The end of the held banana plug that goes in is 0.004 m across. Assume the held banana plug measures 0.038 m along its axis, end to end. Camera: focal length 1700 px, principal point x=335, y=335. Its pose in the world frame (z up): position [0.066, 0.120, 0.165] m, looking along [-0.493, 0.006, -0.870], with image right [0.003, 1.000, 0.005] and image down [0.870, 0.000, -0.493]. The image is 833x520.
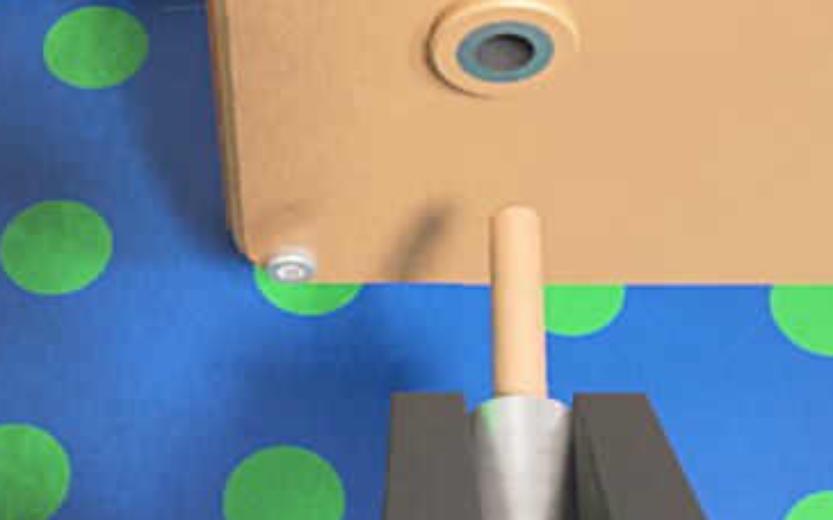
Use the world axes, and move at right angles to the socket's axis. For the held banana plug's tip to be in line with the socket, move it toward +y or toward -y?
-y
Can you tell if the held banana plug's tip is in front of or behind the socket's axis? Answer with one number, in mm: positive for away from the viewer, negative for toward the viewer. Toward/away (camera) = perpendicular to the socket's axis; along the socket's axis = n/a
+6.4
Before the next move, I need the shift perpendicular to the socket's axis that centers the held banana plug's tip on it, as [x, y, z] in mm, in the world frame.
[0.0, -0.8, 6.4]
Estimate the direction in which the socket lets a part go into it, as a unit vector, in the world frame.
[-1.00, 0.00, 0.00]
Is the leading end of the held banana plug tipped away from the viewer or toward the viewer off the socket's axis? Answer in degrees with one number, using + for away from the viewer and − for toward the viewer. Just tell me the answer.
-1
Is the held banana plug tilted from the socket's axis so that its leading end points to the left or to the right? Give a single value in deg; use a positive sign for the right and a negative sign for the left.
+2
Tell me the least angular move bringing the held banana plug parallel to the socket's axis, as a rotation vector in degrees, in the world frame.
[0, -1, 1]
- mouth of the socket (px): x=504, y=52
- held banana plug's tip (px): x=514, y=214
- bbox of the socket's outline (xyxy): [474, 33, 535, 71]
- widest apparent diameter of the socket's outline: 60 px
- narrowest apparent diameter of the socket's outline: 38 px
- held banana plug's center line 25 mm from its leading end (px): x=522, y=506
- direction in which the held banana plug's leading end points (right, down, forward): [0.02, -0.88, 0.48]
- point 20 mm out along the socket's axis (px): x=518, y=267
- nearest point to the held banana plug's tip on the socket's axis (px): x=512, y=167
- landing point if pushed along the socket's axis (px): x=507, y=101
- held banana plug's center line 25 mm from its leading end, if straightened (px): x=532, y=504
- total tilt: 2°
